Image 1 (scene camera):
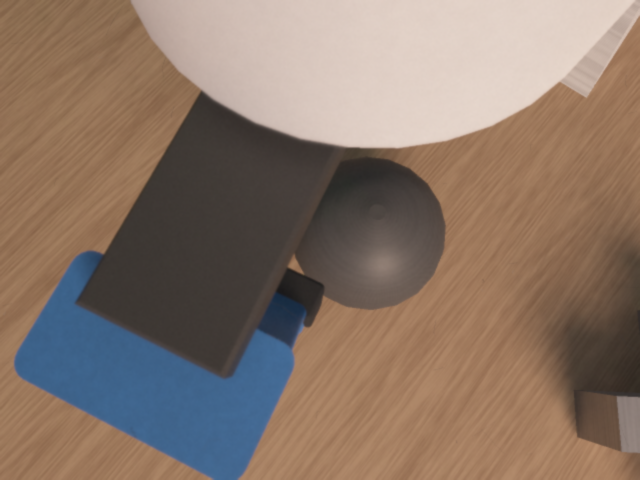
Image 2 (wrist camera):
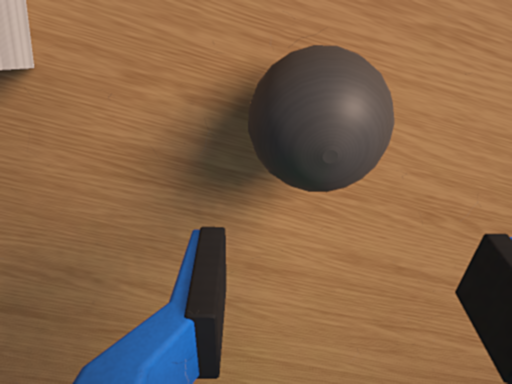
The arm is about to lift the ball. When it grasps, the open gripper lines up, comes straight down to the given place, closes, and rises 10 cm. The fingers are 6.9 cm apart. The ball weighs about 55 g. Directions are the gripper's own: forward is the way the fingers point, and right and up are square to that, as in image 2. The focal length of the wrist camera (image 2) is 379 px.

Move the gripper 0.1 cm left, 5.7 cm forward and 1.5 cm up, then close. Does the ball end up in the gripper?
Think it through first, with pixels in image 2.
Open fingertips: (232, 122) and (410, 127)
Their height above the table: 3.3 cm
Way in: clear.
The fingers overlap it by 2.3 cm from their tips.
Width at the pads: 5.3 cm
Once gripped, the pads press on it about 10° from head-on.
Weight: about 55 g
Center of mass: (318, 121), 0.1 cm horizontally from the middle of where it's gripped
The pads can hold that.
Answer: Yes.
